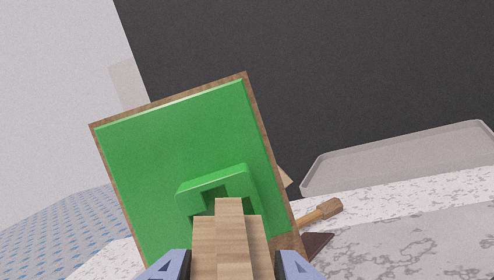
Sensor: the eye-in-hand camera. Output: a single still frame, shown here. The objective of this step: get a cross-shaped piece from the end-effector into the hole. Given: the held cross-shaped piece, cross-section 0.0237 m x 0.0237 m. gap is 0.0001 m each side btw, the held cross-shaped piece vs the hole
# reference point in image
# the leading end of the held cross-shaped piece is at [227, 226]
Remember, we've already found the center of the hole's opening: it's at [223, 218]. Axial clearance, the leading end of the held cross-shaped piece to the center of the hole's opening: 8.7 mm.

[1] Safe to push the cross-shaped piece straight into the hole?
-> Not yet. Tilt the cross-shaped piece's tail end 5° left and 15° closer to the camera, pivoting on its tip. Turn it 20° counterclockwise, as seen from its tail end. Move the cross-shaped piece 2 mm left. Then push it straight in.

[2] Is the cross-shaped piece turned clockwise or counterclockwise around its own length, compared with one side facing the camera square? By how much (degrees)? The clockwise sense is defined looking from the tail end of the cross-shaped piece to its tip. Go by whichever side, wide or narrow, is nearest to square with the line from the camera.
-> clockwise, 5°
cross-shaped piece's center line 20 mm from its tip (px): [230, 265]
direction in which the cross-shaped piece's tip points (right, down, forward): [-0.10, -0.40, 0.91]
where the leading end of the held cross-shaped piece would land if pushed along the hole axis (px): [227, 217]
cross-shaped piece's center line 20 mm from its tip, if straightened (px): [225, 250]
